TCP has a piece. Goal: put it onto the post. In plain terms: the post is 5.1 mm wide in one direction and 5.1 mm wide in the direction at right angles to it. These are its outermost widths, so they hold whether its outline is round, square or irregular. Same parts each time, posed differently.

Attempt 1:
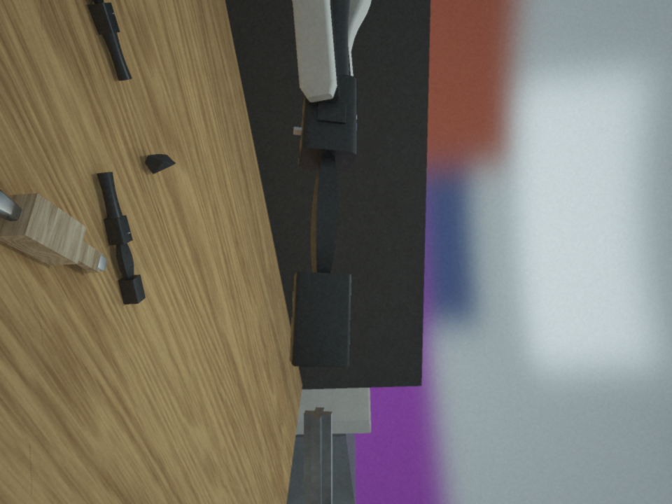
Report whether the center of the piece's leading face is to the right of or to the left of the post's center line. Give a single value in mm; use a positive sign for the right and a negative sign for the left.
0.0

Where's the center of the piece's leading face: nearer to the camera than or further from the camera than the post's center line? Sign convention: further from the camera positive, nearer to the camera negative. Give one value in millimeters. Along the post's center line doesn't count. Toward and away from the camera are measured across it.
0.0

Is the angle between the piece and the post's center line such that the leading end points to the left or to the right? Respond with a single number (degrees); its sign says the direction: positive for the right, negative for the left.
-3

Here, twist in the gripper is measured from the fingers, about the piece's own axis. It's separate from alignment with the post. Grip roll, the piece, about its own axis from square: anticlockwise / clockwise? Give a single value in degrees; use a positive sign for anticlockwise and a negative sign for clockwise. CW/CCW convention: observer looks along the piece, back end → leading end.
22

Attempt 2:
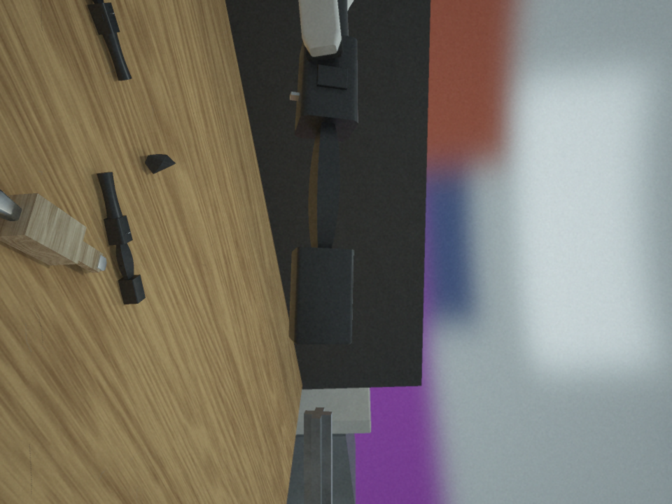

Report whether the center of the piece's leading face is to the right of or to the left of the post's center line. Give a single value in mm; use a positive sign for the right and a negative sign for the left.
0.2

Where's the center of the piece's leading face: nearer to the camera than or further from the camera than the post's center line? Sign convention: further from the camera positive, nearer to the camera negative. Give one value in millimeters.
-1.5

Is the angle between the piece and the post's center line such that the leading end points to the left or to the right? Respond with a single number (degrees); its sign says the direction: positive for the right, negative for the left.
-2

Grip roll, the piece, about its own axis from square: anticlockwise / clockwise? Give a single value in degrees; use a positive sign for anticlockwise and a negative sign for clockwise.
19

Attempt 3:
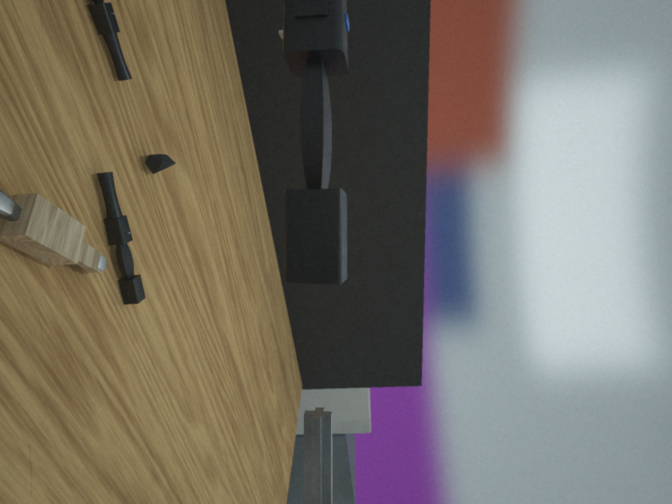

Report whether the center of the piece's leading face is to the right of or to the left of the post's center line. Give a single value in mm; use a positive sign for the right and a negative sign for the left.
0.0

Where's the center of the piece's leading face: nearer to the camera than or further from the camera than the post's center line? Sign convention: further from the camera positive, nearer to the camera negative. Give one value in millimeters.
0.0

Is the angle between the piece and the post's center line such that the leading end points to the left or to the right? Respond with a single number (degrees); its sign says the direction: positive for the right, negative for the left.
0

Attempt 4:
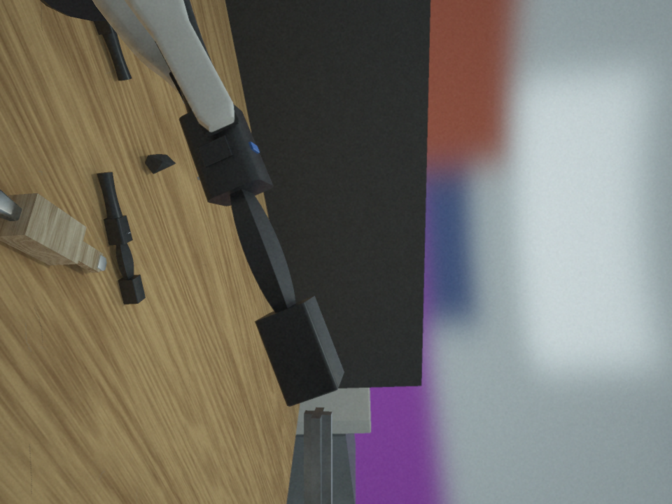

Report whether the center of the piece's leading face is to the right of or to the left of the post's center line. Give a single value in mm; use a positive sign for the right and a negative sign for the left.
-0.1

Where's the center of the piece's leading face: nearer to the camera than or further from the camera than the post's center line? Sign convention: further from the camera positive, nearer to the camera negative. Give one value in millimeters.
1.4

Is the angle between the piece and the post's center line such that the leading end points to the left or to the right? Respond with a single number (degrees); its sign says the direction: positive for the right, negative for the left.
21

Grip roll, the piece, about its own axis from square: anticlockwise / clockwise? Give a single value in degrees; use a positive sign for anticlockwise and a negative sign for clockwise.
-19
